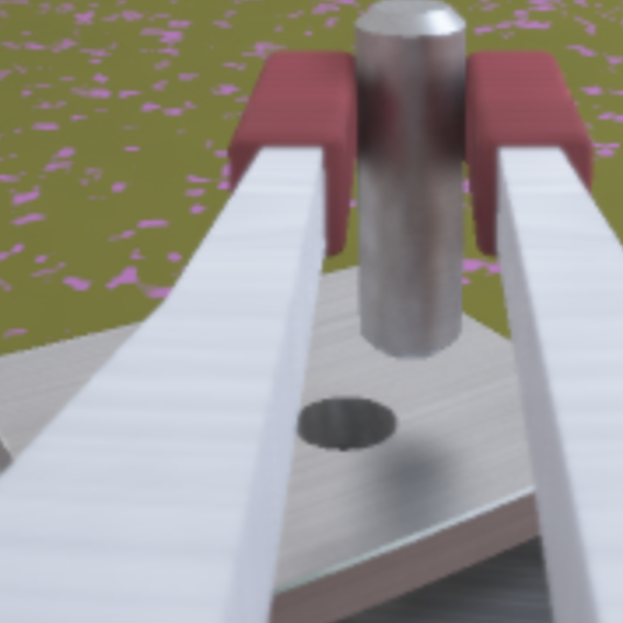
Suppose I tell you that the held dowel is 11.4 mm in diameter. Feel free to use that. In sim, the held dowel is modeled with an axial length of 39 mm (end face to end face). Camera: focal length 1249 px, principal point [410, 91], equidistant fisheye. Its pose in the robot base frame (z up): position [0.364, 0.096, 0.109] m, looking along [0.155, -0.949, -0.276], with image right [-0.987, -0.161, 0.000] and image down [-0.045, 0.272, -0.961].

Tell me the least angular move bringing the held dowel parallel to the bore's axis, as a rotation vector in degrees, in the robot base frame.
[0, 0, 0]

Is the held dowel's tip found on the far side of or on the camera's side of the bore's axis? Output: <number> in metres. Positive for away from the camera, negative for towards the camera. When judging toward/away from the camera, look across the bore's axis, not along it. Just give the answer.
0.005
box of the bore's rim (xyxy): [293, 396, 397, 450]
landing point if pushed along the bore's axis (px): [410, 400]

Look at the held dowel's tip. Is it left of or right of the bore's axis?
right

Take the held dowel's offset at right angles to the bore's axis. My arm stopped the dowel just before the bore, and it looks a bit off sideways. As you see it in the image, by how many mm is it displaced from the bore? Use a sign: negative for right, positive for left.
-7 mm
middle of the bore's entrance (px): [345, 422]
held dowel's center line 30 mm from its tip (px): [410, 86]
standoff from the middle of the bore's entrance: 0.008 m
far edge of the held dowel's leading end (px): [409, 327]
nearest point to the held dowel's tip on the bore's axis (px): [343, 364]

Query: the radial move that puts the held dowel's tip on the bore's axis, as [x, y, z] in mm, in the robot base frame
[6.4, 6.1, 0.0]
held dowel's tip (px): [410, 343]

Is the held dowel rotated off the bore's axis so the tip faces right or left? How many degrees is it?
0°
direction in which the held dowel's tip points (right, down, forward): [0.00, 0.96, 0.28]

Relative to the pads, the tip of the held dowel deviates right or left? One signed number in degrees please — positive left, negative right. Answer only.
0
